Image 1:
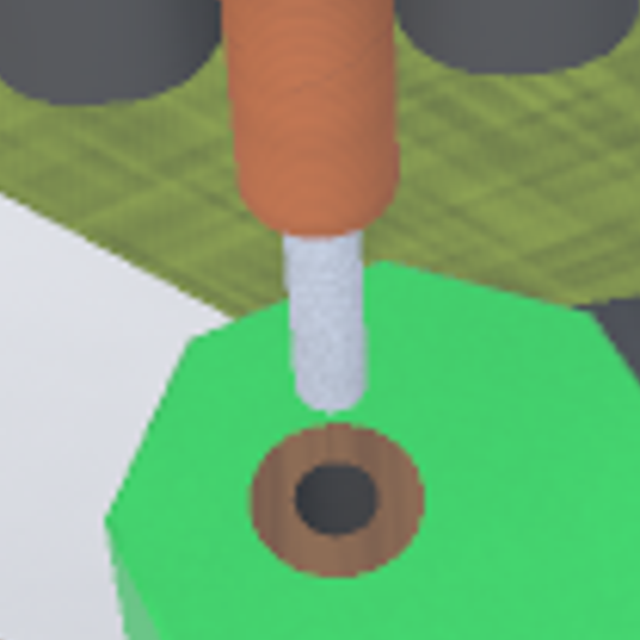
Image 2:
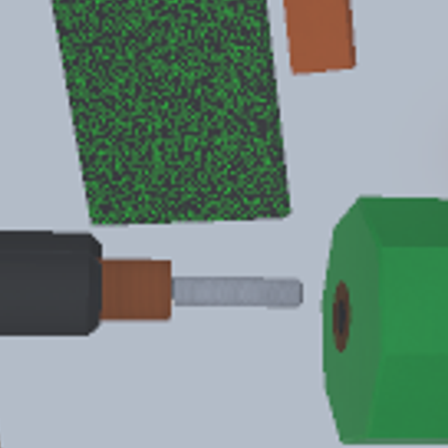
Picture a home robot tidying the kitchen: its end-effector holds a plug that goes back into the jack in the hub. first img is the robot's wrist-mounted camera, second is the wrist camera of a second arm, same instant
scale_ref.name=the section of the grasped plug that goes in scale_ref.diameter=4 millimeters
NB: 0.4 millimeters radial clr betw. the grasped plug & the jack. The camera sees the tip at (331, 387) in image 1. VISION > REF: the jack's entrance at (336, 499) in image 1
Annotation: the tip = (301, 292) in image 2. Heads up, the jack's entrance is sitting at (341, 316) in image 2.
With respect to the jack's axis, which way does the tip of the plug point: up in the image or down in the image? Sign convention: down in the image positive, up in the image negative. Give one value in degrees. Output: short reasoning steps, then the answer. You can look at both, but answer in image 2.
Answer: Tip at (301, 292)
20 mm back along its center line: (154, 290)
If it were straight, that would be at (154, 290)
The difference has a component of 0.2 px down in the image
At about 7.5 px/mm, that's 0.2 / 7.5 = 0.0 mm
Its tail end leans asin(0.0 / 20) = 0° that way
So: 0

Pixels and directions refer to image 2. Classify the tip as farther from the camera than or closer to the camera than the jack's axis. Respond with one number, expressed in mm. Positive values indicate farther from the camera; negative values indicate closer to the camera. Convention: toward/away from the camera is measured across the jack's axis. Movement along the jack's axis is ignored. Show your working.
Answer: Image 2: tip at (301, 292), jack at (341, 316)
Image 1: tip at (331, 387), jack at (336, 499)
Let g be the gap along the axis, d the offset away from image 2's camera, and s the offset downward in image 2
s ≈ -3.2 mm
In image 2 it looks 5.4 mm out along the axis: 0.97 g + 0.24 d = 5.4
In image 1 it looks 0.2 mm across the axis (right is positive): -0.98 d + 0.18 s = 0.2
Solving: g = 5.8 mm, d = -0.8 mm
So: -0.8
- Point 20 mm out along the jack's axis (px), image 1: (318, 273)
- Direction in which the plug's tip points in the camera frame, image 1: [0.08, 0.75, 0.66]
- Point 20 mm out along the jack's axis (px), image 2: (196, 314)
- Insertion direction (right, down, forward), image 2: [0.99, 0.01, 0.12]
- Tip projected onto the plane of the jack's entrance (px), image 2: (343, 293)
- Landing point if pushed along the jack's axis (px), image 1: (336, 448)
